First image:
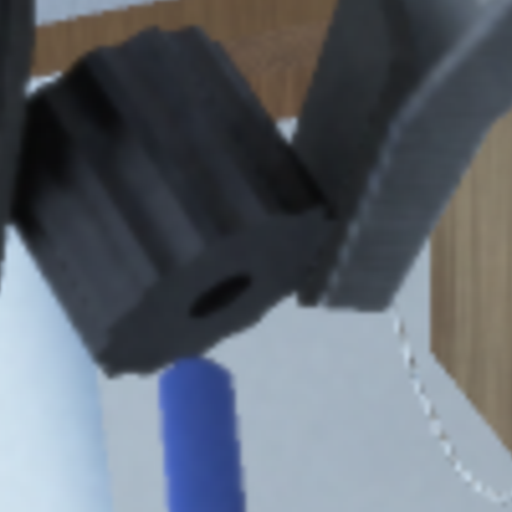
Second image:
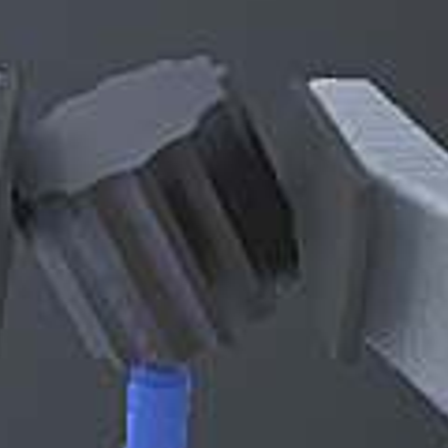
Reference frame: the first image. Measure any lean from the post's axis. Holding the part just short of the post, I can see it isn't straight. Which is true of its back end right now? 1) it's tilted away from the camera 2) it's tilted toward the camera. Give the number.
2
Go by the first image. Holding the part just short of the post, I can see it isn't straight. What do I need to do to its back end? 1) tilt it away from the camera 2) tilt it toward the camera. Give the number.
1
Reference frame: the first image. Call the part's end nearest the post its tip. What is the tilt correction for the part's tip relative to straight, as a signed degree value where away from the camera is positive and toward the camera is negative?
-13°
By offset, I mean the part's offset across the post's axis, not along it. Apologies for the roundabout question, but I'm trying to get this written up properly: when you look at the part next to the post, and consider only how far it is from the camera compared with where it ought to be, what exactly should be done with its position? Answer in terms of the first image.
Move it closer to the camera
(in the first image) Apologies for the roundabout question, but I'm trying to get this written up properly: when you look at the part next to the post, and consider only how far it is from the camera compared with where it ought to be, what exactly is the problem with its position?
It's too far from the camera
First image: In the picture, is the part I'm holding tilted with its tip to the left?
No
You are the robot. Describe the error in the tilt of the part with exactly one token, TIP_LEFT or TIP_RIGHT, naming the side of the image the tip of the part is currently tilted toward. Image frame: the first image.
TIP_RIGHT
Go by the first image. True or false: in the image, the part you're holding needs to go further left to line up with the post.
True
